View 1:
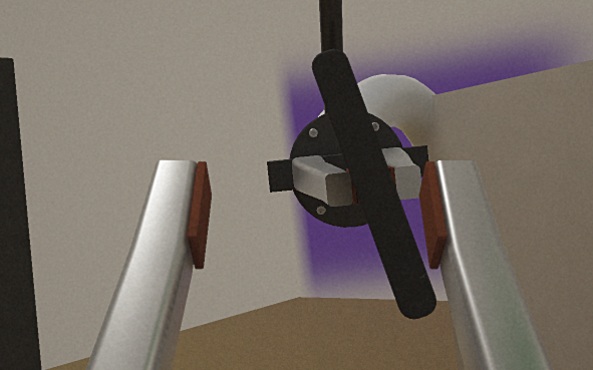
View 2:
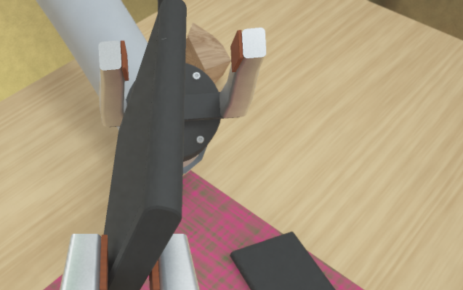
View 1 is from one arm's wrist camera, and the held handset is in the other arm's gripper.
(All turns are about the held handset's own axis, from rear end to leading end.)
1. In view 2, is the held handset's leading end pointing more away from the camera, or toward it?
Away
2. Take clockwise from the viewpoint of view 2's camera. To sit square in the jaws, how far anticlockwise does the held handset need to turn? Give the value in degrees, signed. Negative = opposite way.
+14
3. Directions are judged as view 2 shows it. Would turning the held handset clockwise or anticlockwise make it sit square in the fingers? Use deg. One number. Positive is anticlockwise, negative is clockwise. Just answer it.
+14
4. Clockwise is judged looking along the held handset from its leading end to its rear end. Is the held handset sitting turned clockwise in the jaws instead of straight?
No
